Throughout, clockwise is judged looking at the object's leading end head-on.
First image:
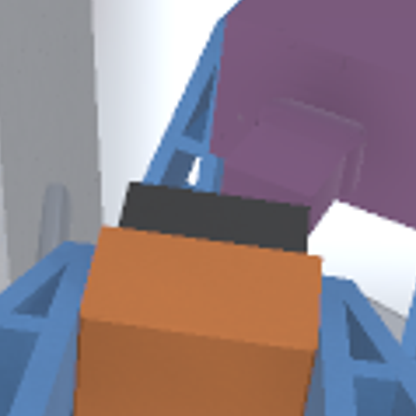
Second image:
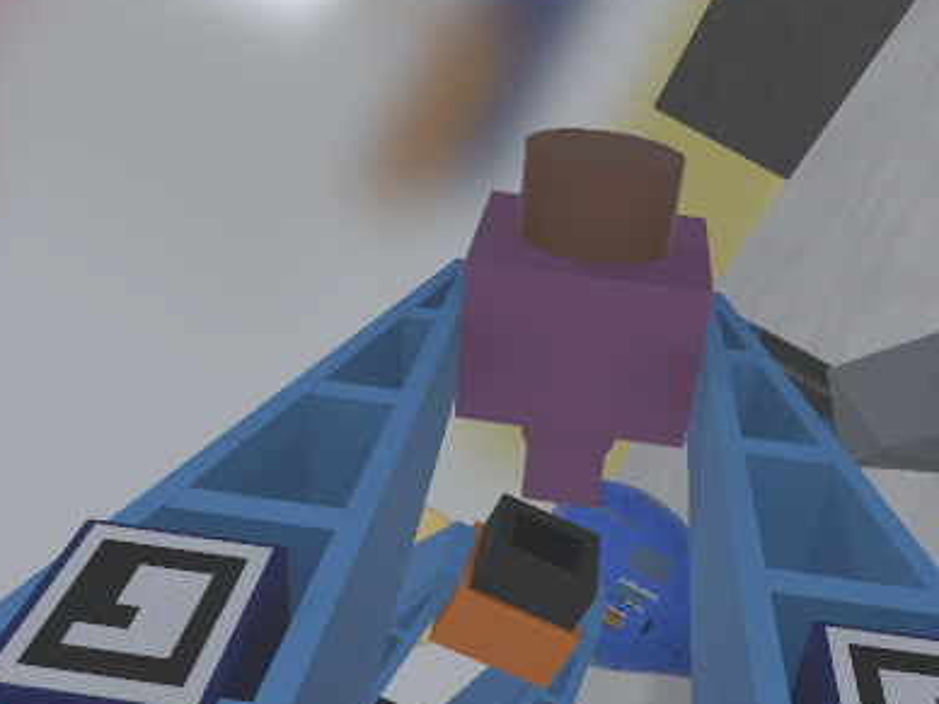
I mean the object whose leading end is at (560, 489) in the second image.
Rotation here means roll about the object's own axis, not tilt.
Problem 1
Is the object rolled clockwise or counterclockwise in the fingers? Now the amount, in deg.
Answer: 0°
